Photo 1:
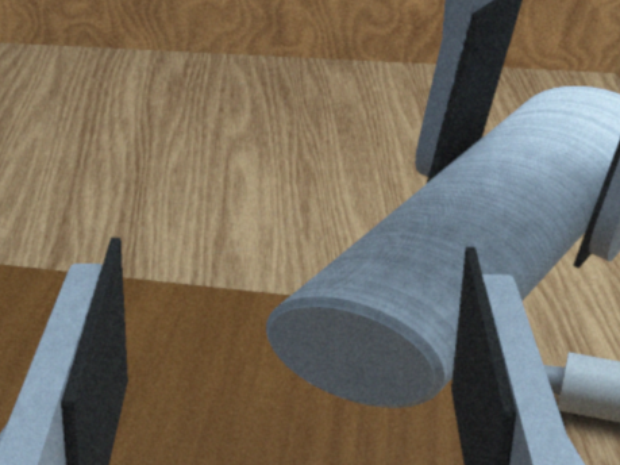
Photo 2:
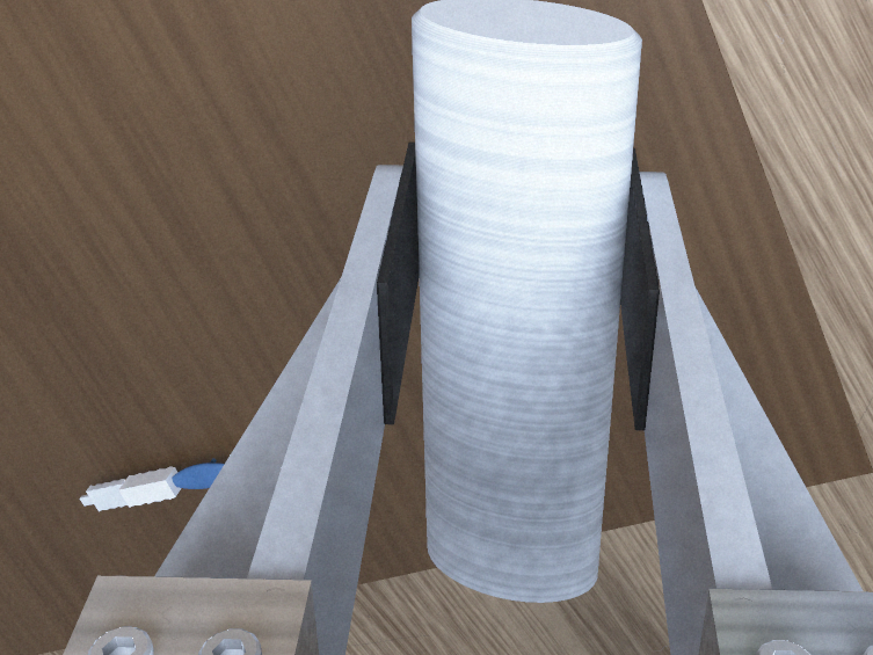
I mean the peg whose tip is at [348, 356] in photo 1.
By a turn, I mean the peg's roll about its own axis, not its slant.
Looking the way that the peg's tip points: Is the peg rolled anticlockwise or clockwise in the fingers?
clockwise
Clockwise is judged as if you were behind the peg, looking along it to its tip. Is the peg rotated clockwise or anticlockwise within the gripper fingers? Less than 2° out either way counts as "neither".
clockwise
